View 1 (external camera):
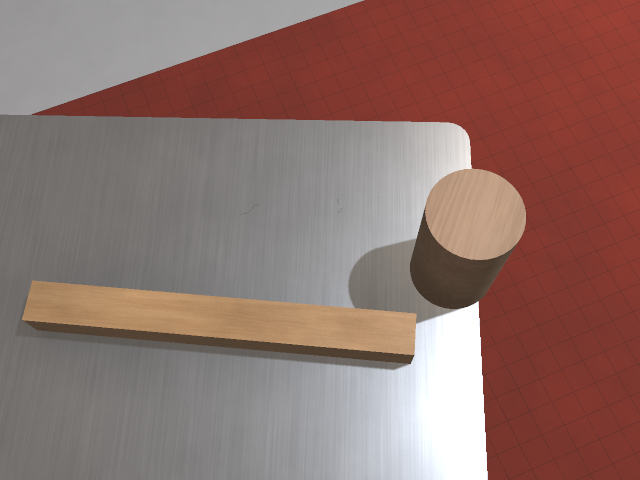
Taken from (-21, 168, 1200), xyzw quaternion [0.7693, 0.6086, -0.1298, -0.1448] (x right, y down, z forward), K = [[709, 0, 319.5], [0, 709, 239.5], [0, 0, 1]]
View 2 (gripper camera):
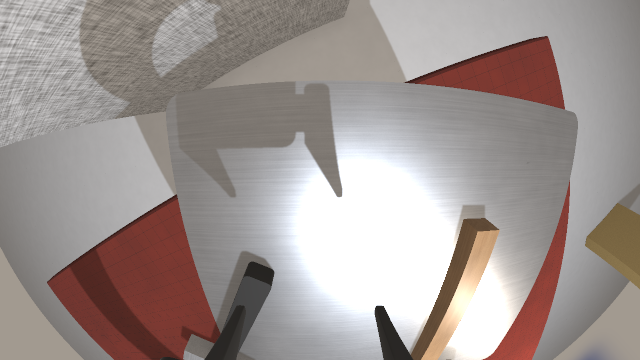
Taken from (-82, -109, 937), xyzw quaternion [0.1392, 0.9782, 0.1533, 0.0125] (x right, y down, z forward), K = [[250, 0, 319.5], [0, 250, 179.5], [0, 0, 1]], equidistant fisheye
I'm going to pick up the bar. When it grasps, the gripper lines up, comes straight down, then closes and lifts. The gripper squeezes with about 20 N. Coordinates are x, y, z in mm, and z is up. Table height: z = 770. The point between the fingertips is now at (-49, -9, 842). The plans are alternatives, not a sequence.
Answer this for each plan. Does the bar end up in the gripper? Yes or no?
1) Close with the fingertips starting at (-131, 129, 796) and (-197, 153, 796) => No
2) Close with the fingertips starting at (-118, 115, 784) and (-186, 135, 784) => Yes
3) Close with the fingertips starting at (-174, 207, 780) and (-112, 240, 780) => No
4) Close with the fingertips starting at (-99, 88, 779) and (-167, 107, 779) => No
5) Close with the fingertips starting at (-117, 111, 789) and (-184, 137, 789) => Yes
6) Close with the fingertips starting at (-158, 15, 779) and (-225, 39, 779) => Yes
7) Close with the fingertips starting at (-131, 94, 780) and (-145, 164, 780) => No
